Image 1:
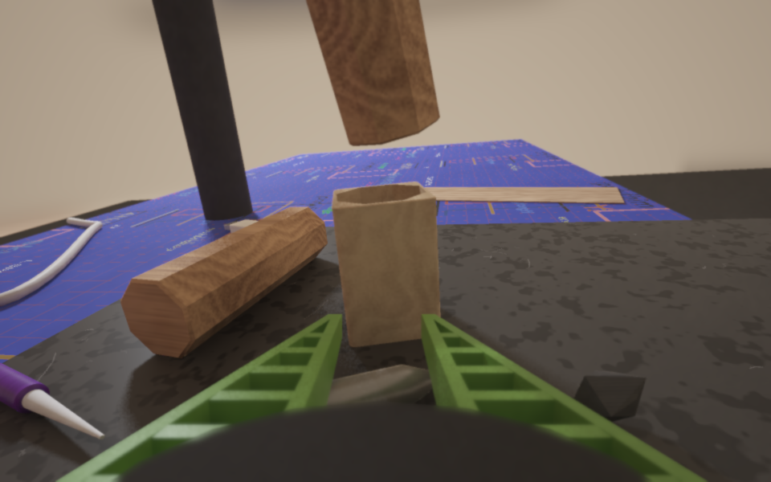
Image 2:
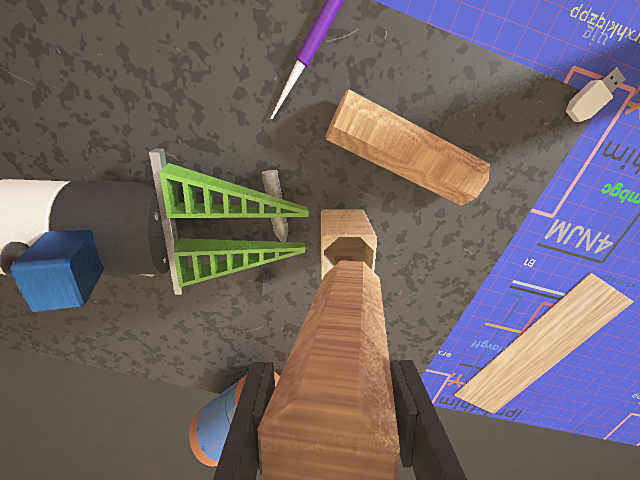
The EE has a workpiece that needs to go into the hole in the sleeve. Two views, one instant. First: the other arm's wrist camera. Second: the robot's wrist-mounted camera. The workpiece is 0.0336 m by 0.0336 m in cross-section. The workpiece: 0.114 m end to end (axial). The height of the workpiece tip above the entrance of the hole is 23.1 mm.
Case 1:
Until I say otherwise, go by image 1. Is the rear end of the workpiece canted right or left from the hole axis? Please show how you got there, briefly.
Tip at [392, 130]
30 mm back along its center line: [370, 41]
If it were straight, that would be at [385, 40]
The difference has a component of 15.1 px left
At about 2.94 px/mm, that's 15.1 / 2.94 = 5.1 mm
Its rear end leans asin(5.1 / 30) = 10° that way, so its tip points right
Answer: left
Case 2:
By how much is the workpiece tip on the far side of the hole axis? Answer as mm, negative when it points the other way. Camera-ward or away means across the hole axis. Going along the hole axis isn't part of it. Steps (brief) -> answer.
Image 1: tip at [392, 130], hole at [379, 193]
Image 2: tip at [351, 286], hole at [348, 259]
Let g be the gap along the axis, d the offset away from image 1's camera, and s the offset to the right in image 1
s ≈ 6.6 mm
In image 1 it looks 22.7 mm out along the axis: 0.98 g + 0.19 d = 22.7
In image 2 it looks -1.6 mm across the axis (right is positive): 0.95 d - 0.32 s = -1.6
Solving: g = 23.1 mm, d = 0.5 mm
Answer: 0.5
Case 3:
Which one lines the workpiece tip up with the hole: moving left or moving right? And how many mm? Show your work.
Tip at [392, 130], hole at [379, 193]
Gap along the axis ≈ 23.1 mm
Pushed straight in, it lands at [396, 191]
Its miss has a component of 16.9 px right
Scale that way ≈ 2.56 px/mm
Offset = 16.9 / 2.56 = 6.6 mm
Answer: left, 6.6 mm
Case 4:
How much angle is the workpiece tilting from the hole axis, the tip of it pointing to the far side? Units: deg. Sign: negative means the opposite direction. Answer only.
11
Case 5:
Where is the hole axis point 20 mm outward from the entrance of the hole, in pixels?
[375, 140]
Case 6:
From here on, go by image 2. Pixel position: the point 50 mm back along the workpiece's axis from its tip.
[345, 327]
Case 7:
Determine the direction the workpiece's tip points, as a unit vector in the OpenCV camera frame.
[0.16, -0.22, 0.96]
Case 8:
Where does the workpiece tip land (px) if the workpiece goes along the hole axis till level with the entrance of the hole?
[347, 268]
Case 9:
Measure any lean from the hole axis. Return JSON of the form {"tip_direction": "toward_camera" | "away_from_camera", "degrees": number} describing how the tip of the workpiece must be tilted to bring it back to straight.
{"tip_direction": "toward_camera", "degrees": 13}
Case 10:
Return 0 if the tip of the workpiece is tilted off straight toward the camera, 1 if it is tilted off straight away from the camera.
1
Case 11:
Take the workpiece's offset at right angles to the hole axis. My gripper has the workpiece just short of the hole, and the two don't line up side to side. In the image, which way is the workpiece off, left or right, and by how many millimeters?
Left, 1.6 mm
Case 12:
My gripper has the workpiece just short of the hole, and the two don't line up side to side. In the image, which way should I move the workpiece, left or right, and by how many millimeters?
Right, 1.6 mm
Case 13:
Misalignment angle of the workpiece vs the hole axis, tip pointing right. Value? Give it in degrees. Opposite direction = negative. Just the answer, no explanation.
7
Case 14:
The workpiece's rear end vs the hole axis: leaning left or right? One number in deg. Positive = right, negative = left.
-7
